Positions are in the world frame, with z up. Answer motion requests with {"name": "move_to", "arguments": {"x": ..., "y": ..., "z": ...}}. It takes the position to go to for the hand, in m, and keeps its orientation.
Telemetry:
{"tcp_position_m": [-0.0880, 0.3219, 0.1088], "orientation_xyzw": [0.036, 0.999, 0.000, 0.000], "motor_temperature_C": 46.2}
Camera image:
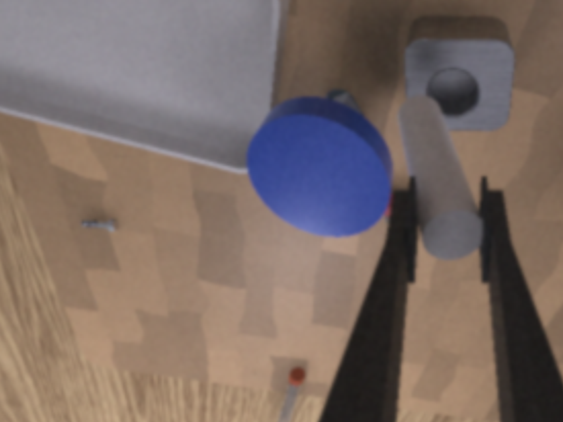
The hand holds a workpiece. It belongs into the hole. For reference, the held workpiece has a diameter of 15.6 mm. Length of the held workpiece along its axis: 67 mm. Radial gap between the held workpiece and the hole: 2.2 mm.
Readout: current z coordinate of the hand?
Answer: 0.1088 m
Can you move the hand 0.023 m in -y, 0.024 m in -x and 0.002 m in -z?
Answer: {"name": "move_to", "arguments": {"x": -0.1120, "y": 0.2989, "z": 0.1068}}
